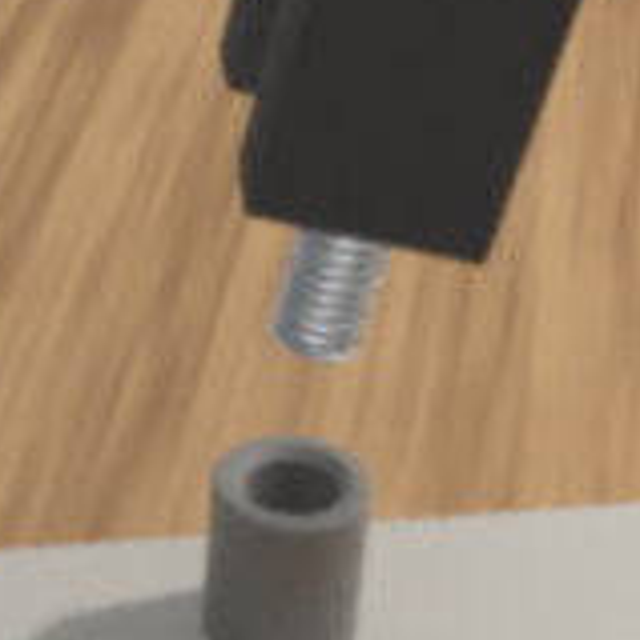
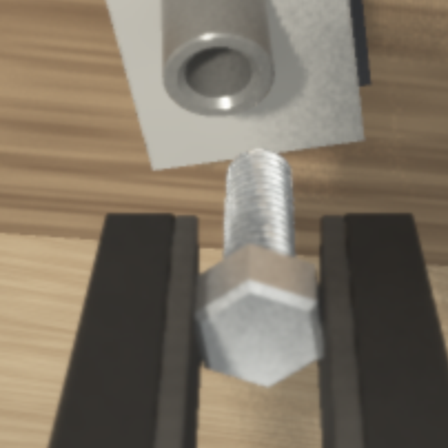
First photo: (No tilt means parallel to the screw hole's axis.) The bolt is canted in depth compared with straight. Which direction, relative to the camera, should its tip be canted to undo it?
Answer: Away from the camera
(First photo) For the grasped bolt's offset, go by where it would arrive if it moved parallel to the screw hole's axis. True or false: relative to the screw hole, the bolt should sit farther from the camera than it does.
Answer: True
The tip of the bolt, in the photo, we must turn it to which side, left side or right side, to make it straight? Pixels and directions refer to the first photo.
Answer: right
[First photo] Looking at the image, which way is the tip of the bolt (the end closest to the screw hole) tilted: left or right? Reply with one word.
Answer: left
